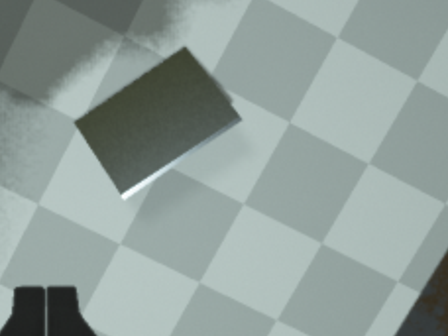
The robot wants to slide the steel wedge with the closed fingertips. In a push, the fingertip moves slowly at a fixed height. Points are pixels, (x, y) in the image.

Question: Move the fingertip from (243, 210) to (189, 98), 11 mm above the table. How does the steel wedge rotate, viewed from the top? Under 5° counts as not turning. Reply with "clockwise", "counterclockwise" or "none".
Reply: counterclockwise
